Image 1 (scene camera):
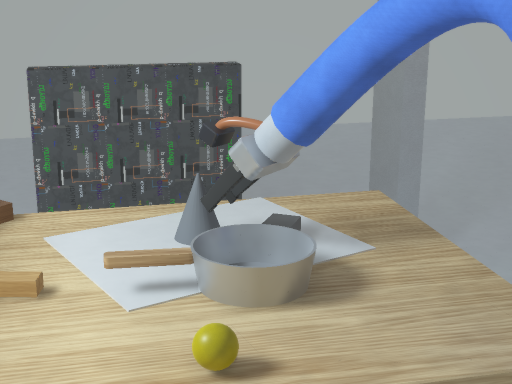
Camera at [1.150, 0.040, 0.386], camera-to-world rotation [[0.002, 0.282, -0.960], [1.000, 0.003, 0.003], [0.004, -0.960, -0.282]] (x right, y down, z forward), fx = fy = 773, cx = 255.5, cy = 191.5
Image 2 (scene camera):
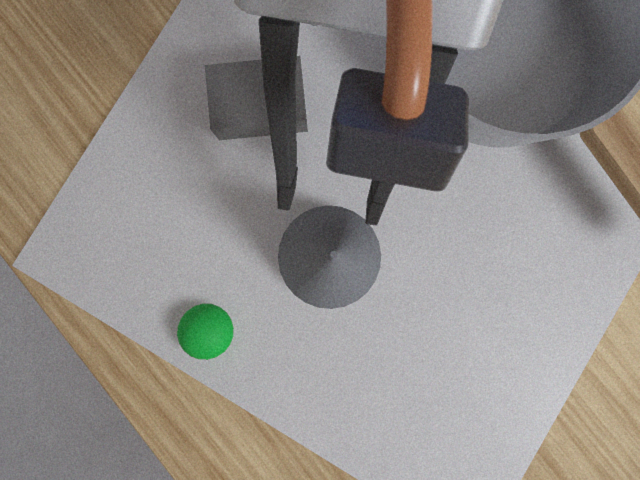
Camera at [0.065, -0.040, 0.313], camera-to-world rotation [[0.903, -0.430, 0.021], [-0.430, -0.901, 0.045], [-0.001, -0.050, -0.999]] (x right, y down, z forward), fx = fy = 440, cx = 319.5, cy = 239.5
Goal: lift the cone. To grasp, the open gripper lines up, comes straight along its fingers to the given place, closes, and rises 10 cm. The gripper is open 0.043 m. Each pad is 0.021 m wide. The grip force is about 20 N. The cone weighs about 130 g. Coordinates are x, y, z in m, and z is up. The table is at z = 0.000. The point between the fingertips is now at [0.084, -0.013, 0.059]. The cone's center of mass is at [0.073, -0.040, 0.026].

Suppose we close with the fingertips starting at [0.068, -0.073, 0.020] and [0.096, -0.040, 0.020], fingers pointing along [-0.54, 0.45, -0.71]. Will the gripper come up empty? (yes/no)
yes
